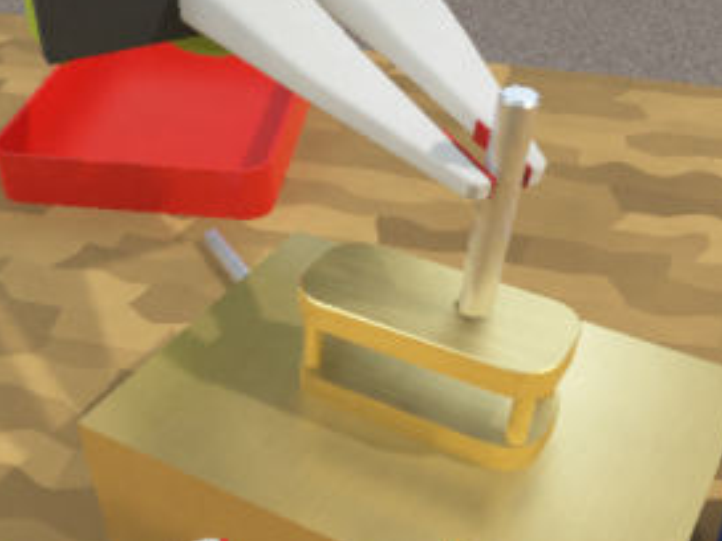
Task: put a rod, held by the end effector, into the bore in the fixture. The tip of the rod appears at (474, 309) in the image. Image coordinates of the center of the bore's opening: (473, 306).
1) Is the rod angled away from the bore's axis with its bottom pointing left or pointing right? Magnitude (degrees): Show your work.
Bottom at (474, 309)
30 mm back along its center line: (499, 189)
If it were straight, that would be at (494, 189)
The difference has a component of 5.6 px right
At about 4.87 px/mm, that's 5.6 / 4.87 = 1.1 mm
Its upper end leans asin(1.1 / 30) = 2° that way, so its bottom points left
Answer: 2° left
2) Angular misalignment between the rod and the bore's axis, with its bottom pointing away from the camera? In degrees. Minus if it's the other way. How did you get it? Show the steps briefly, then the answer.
Bottom at (474, 309)
30 mm back along its center line: (499, 189)
If it were straight, that would be at (494, 189)
The difference has a component of 1.3 px away from the camera
At about 2.38 px/mm, that's 1.3 / 2.38 = 0.5 mm
Its upper end leans asin(0.5 / 30) = 1° that way, so its bottom points towards the camera
Answer: -1
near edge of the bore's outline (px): (471, 317)
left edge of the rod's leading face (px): (460, 307)
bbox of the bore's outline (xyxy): [454, 295, 491, 317]
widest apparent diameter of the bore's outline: 37 px
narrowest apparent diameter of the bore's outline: 22 px
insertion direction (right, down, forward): [0.00, 0.67, 0.74]
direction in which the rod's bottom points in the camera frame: [-0.04, 0.68, 0.73]
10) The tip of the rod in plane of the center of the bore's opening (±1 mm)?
yes
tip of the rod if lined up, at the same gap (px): (473, 305)
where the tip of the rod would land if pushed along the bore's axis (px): (474, 310)
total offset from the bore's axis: 1.7 mm
